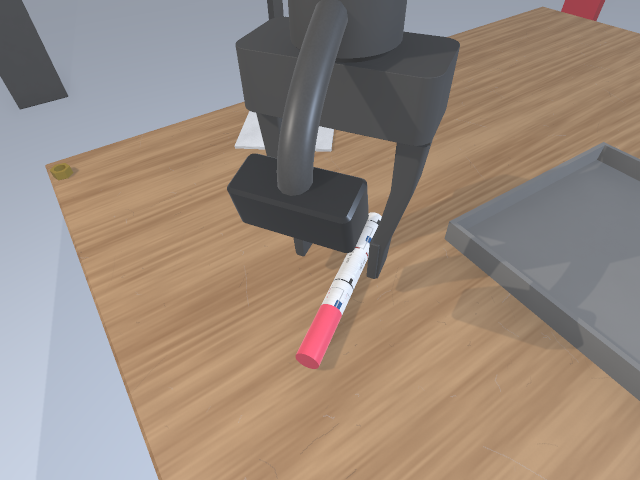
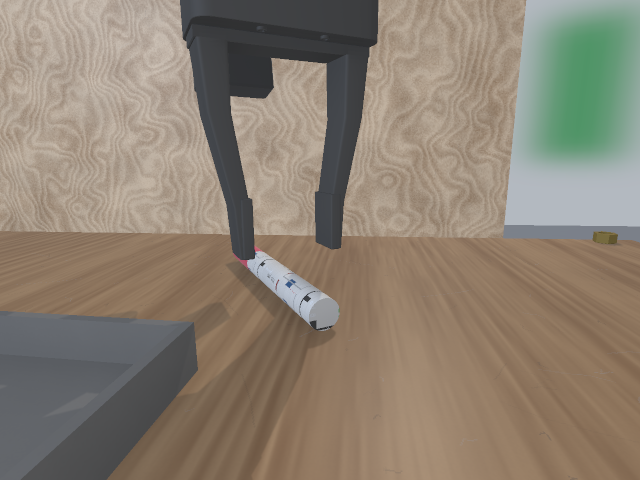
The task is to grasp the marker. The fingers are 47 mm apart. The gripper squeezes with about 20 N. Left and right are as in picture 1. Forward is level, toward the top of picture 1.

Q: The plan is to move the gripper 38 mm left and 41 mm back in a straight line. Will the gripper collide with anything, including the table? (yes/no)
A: no
